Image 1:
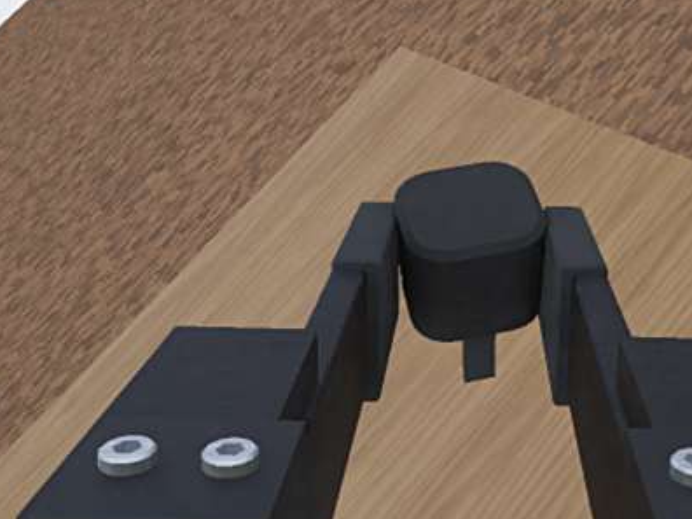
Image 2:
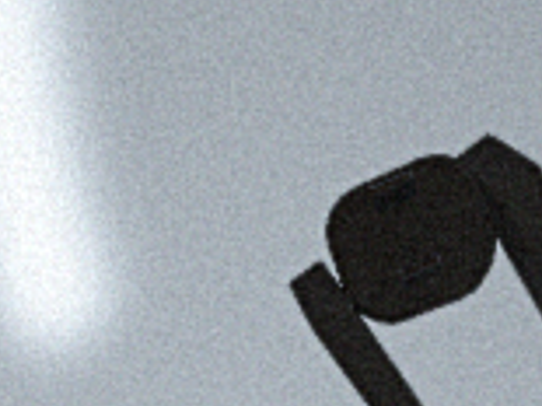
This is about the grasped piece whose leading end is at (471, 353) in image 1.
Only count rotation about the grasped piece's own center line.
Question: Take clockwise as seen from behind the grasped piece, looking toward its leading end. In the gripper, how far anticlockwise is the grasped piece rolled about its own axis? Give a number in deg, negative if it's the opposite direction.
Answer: +15
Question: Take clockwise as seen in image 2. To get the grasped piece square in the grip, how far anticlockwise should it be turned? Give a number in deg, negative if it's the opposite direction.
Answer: +15
